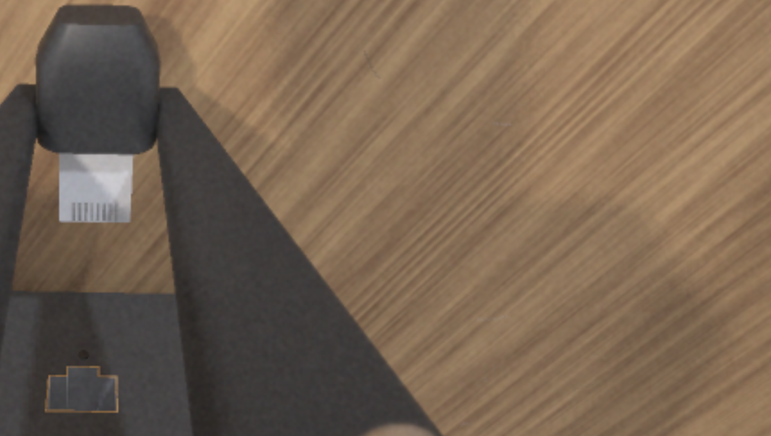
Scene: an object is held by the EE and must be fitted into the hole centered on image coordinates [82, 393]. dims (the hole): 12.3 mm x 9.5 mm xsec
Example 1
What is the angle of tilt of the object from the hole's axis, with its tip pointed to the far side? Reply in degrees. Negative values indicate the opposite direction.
0
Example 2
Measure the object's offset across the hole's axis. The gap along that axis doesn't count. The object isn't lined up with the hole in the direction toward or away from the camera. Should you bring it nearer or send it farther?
Nearer
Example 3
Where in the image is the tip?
[95, 211]
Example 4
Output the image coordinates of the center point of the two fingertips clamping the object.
[97, 96]
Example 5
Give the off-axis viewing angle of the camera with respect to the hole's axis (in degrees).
40°
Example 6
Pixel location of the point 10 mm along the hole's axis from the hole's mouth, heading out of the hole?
[82, 353]
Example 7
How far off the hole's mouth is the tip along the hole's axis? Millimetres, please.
34.7 mm
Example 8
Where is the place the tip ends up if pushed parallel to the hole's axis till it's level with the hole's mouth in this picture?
[91, 359]
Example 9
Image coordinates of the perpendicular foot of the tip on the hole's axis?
[84, 240]
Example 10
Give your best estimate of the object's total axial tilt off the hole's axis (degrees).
0°
